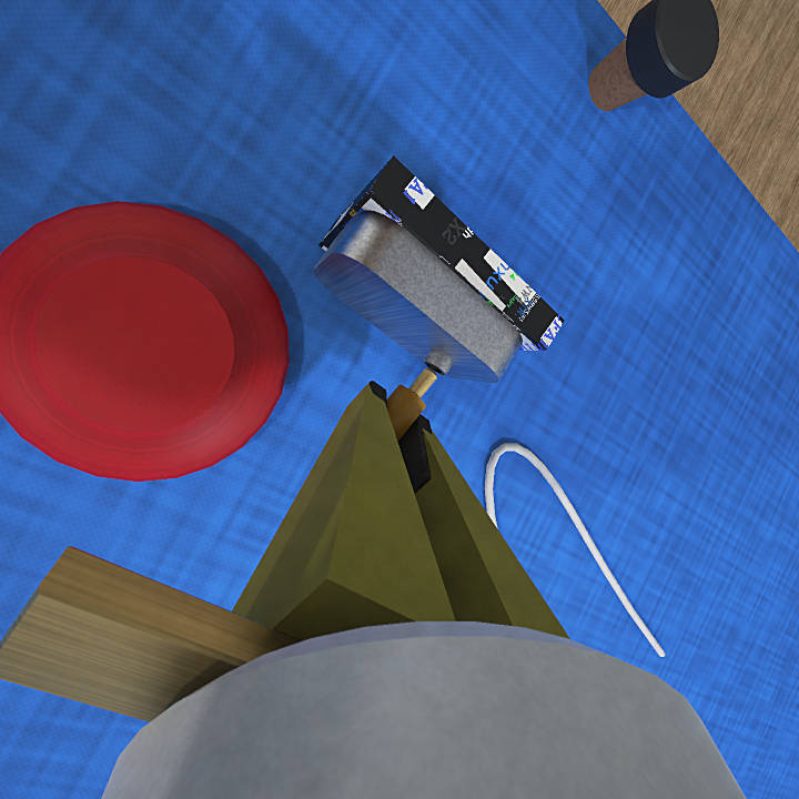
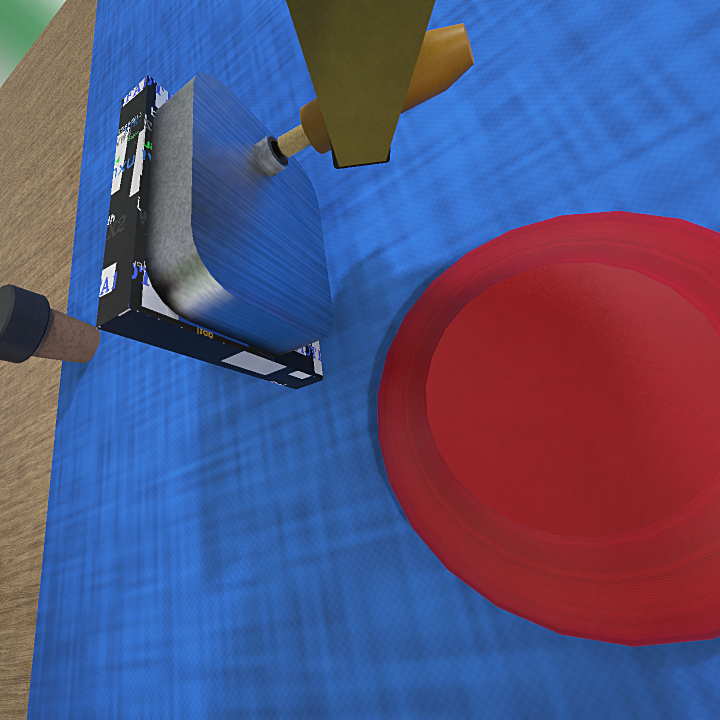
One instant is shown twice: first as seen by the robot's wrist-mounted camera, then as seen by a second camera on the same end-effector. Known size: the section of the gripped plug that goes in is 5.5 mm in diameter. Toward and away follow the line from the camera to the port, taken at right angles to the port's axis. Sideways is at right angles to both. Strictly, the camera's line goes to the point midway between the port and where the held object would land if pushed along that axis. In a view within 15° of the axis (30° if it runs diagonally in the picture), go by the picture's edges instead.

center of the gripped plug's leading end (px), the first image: (432, 371)
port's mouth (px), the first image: (434, 368)
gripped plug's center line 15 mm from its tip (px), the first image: (405, 404)
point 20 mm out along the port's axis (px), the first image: (403, 416)
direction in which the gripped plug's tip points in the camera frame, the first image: [0.63, -0.76, 0.16]
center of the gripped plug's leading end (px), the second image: (282, 148)
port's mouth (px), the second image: (278, 151)
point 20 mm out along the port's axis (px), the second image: (337, 110)
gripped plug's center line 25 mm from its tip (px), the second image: (359, 105)
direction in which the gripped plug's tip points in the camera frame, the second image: [-0.86, 0.18, 0.47]
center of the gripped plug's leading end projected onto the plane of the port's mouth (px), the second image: (277, 151)
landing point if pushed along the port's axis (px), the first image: (434, 368)
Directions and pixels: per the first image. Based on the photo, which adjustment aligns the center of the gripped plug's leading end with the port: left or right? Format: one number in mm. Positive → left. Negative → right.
0
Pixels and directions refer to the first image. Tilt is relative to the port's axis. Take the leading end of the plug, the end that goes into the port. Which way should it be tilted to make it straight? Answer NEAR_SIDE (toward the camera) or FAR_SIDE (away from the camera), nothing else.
NEAR_SIDE
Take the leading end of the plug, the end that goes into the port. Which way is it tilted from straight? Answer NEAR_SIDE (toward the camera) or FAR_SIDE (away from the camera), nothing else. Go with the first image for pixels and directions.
FAR_SIDE
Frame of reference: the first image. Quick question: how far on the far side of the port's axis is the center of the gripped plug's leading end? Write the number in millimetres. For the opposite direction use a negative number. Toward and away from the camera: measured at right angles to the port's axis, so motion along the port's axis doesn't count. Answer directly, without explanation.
0
